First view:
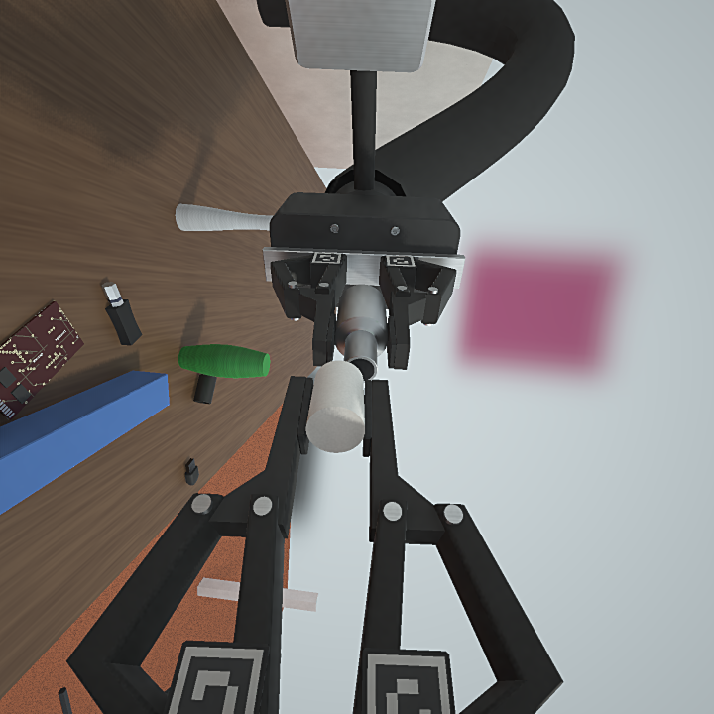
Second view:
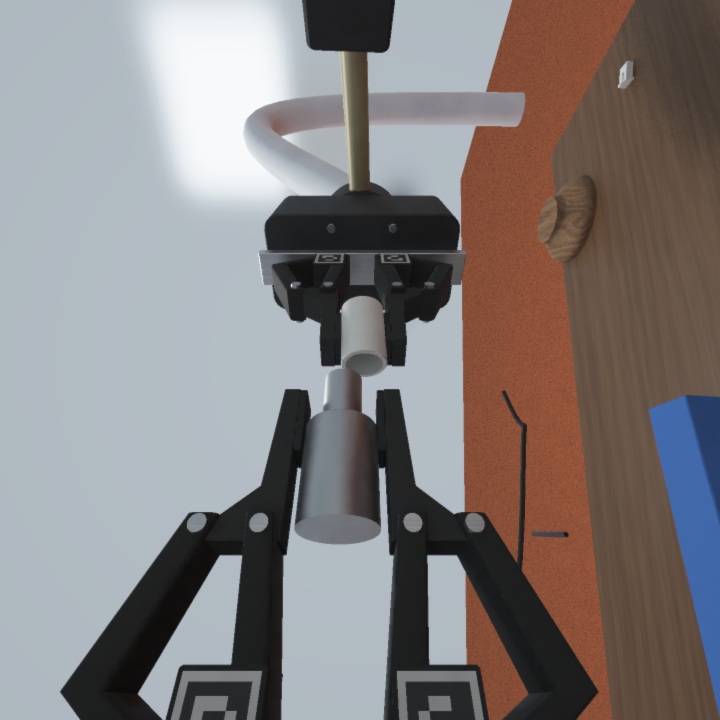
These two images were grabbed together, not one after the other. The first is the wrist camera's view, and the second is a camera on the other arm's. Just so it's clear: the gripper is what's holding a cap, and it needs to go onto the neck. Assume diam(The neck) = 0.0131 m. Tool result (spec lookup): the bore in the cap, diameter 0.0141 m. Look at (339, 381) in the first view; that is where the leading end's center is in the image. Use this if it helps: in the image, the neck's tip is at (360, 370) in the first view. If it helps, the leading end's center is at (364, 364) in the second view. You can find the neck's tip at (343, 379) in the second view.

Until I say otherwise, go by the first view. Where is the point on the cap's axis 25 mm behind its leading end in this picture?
(335, 425)
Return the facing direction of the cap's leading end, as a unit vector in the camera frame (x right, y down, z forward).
[0.00, -0.47, 0.88]
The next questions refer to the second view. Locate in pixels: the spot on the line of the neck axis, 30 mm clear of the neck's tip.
(345, 324)
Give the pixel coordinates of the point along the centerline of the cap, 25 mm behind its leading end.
(362, 315)
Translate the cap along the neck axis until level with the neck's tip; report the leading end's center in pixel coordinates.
(364, 379)
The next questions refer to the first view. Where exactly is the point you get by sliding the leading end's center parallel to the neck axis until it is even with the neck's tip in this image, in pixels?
(340, 368)
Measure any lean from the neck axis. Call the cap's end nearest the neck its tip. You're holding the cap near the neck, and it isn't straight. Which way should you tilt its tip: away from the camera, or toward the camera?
toward
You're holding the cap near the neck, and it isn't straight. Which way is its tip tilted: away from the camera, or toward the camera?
away
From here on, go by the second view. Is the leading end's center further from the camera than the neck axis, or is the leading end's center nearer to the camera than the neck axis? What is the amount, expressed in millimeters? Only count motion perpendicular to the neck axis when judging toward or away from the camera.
nearer, 0.4 mm
